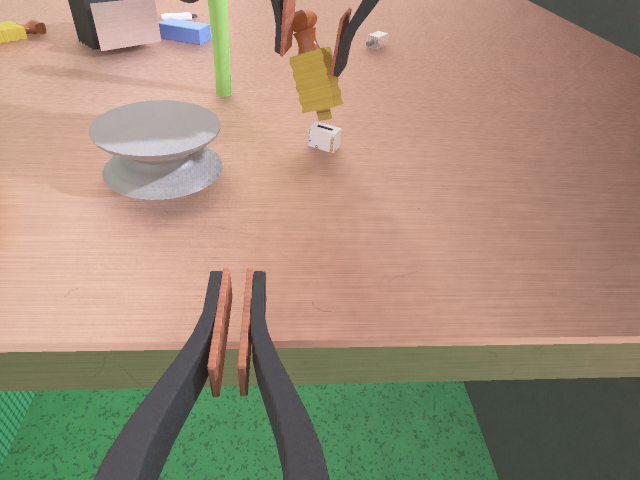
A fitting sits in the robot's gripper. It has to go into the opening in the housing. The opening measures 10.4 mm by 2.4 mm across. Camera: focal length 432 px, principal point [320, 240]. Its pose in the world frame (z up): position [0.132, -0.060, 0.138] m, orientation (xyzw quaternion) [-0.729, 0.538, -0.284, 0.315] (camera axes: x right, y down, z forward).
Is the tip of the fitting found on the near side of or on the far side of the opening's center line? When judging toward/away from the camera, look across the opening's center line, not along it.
Far side
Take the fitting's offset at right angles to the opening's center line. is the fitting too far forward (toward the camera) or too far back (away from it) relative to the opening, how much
too far back, 3 mm
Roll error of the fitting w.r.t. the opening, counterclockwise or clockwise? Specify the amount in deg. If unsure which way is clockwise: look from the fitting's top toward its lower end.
Hard to tell from this view: probably between 16 deg clockwise and 15 deg counterclockwise. A closer look or another angle would help.
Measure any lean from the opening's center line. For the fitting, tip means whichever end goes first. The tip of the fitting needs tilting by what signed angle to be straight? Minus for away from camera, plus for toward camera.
-18°
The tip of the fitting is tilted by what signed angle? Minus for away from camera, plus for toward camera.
+18°
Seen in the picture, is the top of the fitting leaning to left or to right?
left
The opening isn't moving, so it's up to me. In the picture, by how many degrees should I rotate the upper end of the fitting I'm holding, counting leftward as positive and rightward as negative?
-19°
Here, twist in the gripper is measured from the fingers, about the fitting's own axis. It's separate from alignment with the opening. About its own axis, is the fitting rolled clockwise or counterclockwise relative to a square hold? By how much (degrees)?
Hard to tell from this view: probably between 22 deg clockwise and 10 deg counterclockwise. A closer look or another angle would help.
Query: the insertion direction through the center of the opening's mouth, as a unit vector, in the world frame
[0.00, 0.00, -1.00]
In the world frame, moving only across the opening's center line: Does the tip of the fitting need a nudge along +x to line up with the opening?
No
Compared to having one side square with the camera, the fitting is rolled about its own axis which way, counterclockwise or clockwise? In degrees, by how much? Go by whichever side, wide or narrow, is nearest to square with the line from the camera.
Hard to tell from this view: somewhere between 56 deg clockwise and 25 deg clockwise. A closer look or another angle would help.
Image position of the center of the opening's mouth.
[325, 127]
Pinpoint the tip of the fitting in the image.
[325, 119]
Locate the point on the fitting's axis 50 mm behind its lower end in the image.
[305, 37]
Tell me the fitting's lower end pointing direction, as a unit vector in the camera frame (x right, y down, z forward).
[0.24, 0.90, 0.36]
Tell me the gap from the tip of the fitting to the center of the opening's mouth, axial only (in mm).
4 mm
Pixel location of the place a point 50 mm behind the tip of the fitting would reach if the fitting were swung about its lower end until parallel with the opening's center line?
[332, 38]
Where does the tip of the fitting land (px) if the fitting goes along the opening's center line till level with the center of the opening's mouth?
[324, 125]
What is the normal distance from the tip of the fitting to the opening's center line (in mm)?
3 mm
